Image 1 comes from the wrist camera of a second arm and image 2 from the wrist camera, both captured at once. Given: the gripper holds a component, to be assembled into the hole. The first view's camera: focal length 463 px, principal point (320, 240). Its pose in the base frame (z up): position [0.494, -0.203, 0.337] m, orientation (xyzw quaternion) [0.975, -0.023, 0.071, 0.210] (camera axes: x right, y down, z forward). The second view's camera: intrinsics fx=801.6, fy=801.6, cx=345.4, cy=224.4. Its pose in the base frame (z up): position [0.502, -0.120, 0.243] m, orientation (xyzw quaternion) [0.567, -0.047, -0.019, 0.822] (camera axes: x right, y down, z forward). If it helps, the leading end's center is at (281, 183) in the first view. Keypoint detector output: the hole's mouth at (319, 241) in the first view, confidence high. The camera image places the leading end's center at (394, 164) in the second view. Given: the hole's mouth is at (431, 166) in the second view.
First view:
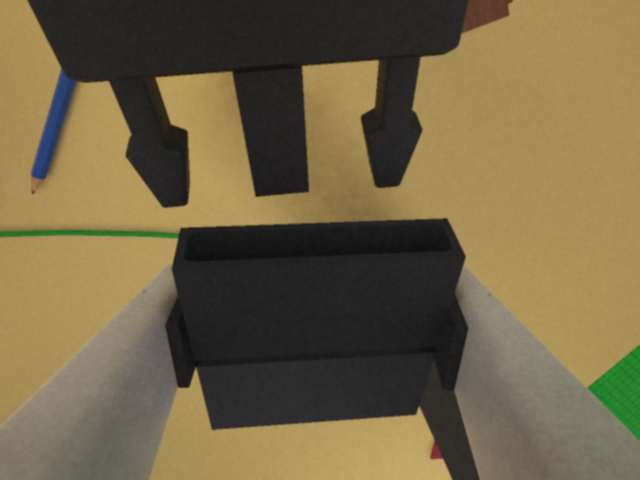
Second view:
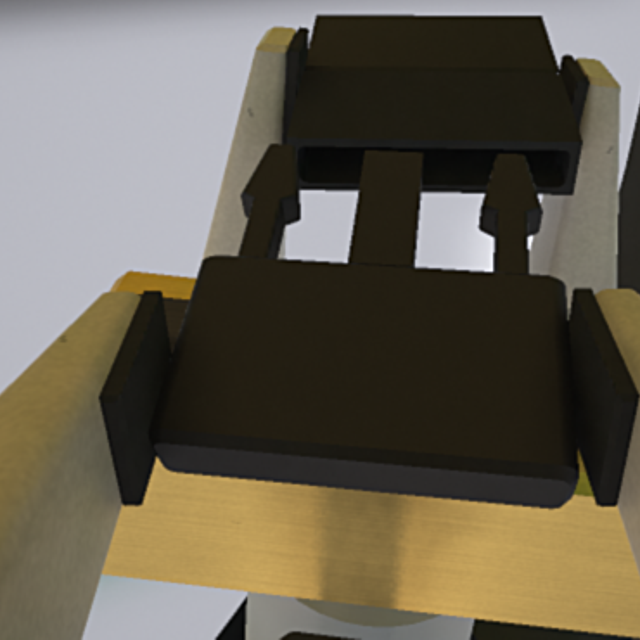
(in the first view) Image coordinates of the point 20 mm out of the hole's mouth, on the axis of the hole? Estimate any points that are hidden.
(324, 113)

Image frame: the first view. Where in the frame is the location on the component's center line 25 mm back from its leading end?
(260, 6)

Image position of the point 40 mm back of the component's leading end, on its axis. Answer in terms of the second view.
(360, 439)

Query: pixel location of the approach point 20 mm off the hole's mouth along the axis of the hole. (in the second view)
(434, 255)

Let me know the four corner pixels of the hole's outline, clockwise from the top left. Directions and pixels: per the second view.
(296, 145), (571, 150), (565, 187), (299, 182)

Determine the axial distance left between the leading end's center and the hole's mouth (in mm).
7.0 mm

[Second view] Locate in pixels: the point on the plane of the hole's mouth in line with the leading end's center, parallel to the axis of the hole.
(395, 136)

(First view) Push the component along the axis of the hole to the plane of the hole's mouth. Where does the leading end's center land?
(282, 222)

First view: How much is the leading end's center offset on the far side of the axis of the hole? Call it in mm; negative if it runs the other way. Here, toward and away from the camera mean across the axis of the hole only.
4.6

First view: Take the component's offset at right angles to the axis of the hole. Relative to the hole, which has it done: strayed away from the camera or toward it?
away

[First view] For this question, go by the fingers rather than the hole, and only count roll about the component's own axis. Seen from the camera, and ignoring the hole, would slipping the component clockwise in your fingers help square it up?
Yes

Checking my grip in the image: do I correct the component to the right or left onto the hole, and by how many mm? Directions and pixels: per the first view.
Right, 5.6 mm

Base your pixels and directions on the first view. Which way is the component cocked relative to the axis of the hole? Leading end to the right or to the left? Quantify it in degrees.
right, 3 degrees

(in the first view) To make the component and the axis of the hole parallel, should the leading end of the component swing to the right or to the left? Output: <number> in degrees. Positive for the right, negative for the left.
-3

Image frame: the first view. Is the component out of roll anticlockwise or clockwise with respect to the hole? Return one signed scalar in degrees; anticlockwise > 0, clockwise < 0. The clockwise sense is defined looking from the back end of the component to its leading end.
1

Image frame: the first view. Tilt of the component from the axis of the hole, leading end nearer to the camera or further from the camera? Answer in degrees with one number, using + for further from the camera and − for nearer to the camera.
11

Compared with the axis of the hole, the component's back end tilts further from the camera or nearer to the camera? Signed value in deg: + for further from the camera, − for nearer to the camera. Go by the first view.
-11
